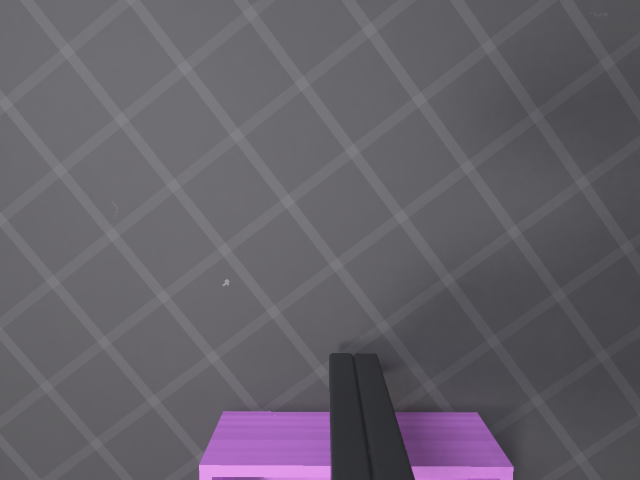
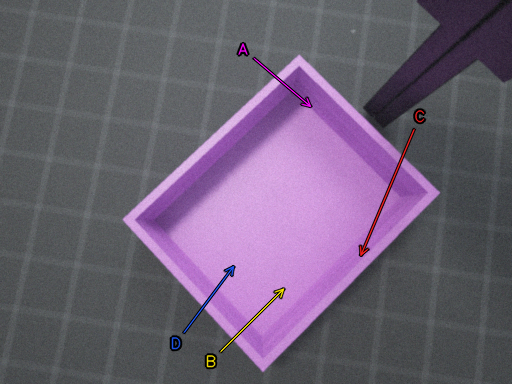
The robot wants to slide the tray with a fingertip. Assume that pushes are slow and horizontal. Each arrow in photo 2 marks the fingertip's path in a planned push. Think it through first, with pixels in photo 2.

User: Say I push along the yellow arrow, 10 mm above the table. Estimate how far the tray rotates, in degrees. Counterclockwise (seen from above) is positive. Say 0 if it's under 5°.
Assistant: Center of mass: (278, 207)
Path: (220, 351) to (283, 289)
Looking along the push, its line passes 34 mm right of the center of mass.
Pushing on the right turns it counterclockwise.
Answer: 12
